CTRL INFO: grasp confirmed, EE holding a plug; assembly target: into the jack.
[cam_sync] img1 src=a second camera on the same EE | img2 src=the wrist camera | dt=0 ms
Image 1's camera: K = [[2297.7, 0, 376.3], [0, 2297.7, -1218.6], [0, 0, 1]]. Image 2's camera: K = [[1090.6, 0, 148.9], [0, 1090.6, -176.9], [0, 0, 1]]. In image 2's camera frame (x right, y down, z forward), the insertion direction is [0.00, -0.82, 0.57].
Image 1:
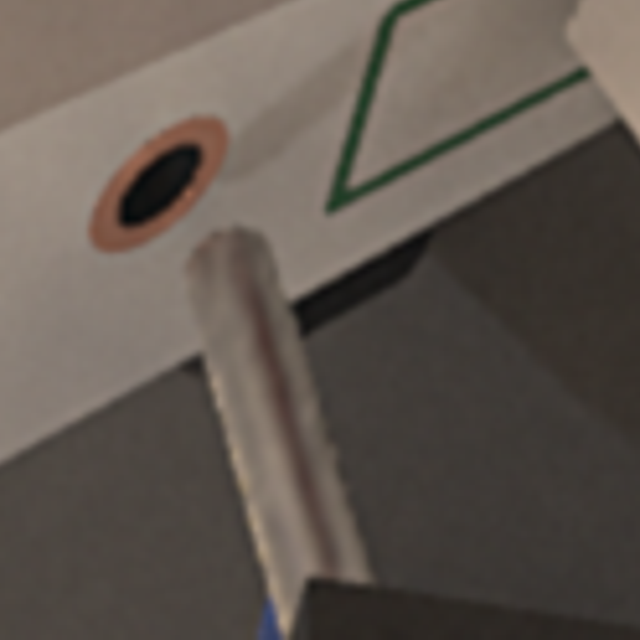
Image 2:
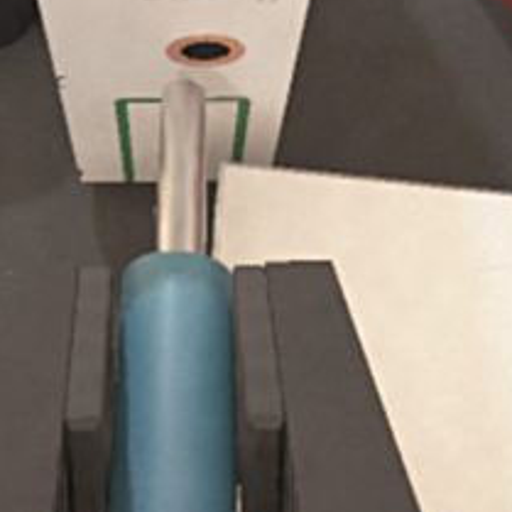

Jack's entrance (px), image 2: (205,50)
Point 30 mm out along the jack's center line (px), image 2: (219,433)
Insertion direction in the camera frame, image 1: [-0.59, -0.38, 0.71]
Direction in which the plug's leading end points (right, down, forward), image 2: [0.05, -0.63, 0.78]

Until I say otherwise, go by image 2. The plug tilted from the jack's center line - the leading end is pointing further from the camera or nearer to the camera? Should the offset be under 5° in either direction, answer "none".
Further

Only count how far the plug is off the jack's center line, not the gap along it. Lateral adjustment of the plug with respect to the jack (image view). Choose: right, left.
Right
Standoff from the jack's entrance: 2.7 mm

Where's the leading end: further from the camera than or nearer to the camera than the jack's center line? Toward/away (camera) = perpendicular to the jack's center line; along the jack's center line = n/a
Further

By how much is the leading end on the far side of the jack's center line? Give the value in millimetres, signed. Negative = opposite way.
+2.0

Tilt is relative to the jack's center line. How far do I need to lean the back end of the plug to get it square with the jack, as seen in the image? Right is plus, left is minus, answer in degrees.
2°

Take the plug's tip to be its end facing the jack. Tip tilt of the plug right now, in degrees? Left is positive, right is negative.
-2°
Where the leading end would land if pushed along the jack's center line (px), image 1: (189,197)
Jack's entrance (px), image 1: (159,184)
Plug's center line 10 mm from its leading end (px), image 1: (293,483)
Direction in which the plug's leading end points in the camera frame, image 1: [-0.34, -0.41, 0.84]
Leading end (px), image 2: (184,88)
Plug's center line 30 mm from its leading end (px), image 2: (174,447)
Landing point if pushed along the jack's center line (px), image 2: (183,60)
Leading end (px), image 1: (222,247)

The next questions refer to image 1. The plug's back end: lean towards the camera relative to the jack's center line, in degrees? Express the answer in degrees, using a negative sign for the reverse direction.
+6
